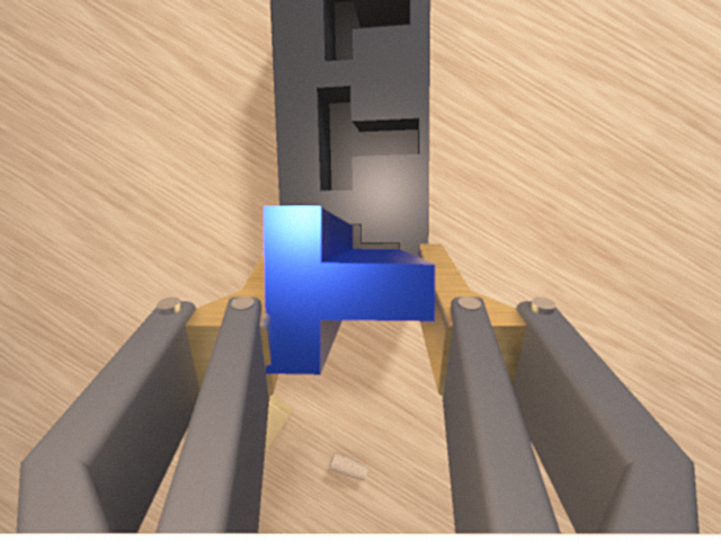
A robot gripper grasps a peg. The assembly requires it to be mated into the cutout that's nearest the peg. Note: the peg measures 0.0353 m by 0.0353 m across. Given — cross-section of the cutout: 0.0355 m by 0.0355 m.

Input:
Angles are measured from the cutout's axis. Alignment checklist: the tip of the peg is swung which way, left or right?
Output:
left
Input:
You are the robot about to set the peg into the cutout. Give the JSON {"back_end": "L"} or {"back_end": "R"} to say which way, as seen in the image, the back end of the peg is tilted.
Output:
{"back_end": "R"}
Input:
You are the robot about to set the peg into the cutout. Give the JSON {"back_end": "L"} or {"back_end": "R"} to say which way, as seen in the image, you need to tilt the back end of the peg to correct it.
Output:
{"back_end": "L"}
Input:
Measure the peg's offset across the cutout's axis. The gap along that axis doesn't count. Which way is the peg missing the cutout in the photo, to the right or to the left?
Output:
It's missing it to the right.
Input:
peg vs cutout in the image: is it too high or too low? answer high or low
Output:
high
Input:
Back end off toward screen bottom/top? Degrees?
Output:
Toward screen top, 5°
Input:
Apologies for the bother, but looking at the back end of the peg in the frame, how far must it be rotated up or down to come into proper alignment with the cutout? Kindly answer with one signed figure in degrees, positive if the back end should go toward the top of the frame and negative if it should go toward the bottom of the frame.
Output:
-5°
